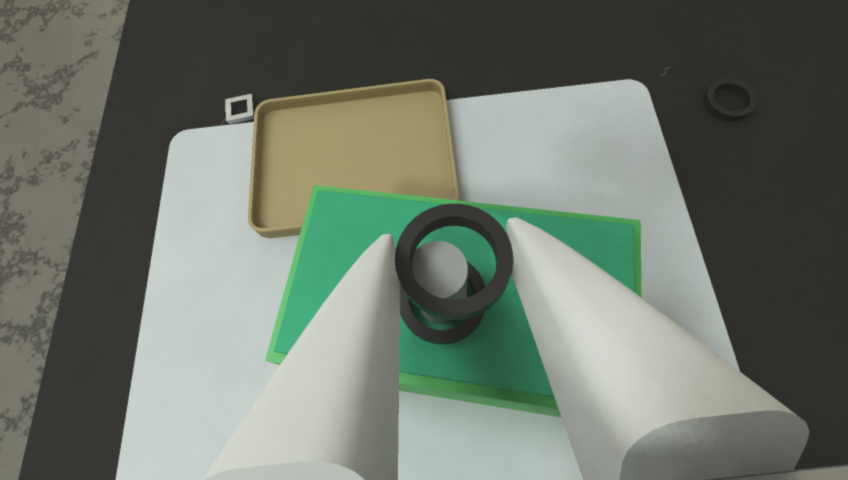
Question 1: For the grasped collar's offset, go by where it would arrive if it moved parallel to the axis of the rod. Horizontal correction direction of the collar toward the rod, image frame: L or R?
L
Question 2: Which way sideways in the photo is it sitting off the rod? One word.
right
